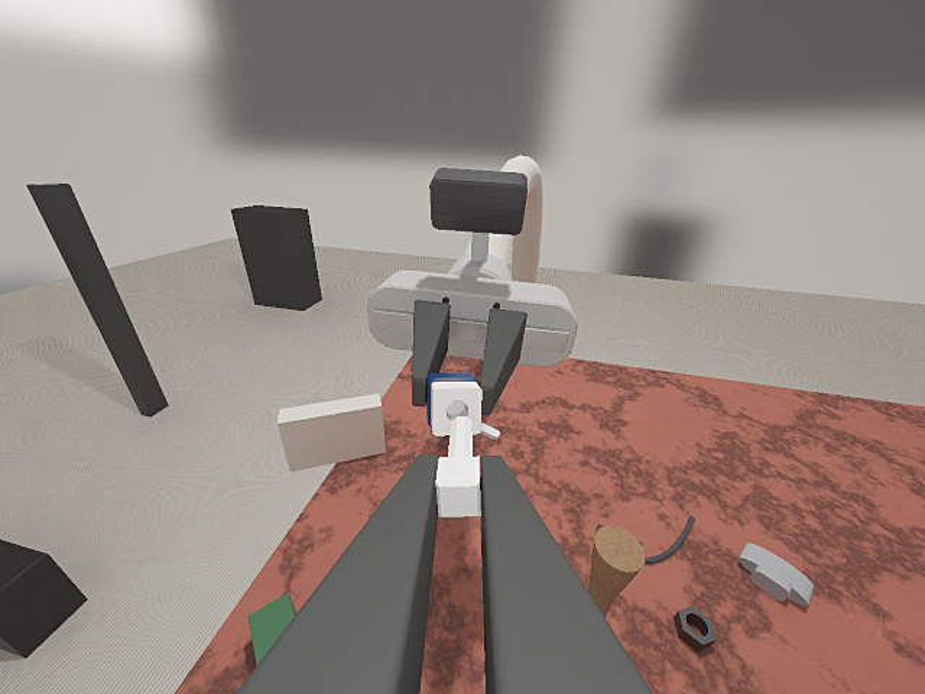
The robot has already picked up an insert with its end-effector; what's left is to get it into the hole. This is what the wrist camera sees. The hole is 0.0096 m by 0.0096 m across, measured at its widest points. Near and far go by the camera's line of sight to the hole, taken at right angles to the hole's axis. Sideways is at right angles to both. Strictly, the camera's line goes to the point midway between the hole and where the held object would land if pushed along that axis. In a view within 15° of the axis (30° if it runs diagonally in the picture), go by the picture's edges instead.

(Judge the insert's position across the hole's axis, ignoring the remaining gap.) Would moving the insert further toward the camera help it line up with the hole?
Yes
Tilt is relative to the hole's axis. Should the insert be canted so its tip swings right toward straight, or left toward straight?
Left
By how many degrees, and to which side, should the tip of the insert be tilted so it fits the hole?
13° to the left
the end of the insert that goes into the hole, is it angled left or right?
right
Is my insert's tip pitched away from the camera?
No.
